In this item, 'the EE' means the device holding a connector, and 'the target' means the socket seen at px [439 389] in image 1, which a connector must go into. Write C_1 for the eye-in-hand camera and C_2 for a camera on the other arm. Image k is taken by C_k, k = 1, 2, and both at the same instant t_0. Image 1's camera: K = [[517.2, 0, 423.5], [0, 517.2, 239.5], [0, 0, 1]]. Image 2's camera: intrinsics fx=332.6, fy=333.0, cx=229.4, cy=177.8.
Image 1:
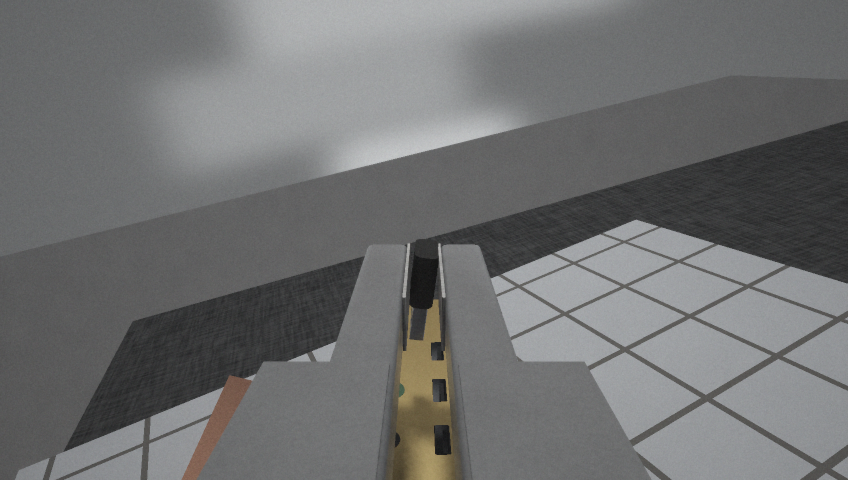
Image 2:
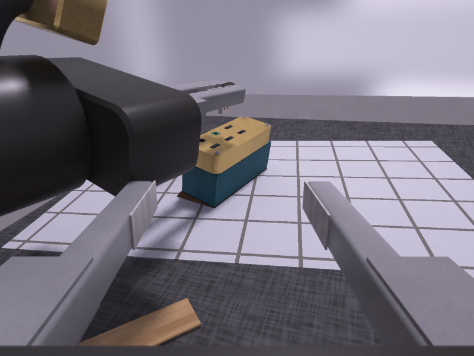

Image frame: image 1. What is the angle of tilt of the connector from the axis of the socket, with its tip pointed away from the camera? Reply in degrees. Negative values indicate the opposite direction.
0

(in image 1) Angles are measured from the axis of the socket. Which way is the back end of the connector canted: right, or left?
It's canted right.

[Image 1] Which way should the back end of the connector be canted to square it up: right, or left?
It should be canted left.

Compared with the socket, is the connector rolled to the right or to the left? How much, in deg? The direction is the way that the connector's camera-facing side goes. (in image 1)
Left, 1°

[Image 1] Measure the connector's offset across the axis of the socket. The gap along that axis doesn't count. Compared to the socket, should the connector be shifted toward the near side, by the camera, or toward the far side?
Toward the far side, 3.1 mm.

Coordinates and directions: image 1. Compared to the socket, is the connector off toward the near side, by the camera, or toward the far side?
Toward the near side, 3.1 mm.
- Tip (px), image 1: (416, 330)
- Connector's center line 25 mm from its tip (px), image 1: (425, 261)
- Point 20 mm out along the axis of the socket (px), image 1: (440, 341)
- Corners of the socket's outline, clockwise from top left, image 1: (432, 378), (445, 378), (447, 401), (433, 401)
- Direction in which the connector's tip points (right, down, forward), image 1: [-0.12, 0.92, 0.38]
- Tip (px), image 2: (223, 112)
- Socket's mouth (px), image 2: (229, 138)
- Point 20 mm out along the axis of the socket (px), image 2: (230, 120)
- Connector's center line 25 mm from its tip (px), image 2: (227, 88)
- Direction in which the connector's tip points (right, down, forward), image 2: [-0.18, 0.80, 0.58]
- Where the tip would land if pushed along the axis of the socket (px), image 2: (221, 137)
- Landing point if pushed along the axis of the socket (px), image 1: (416, 395)
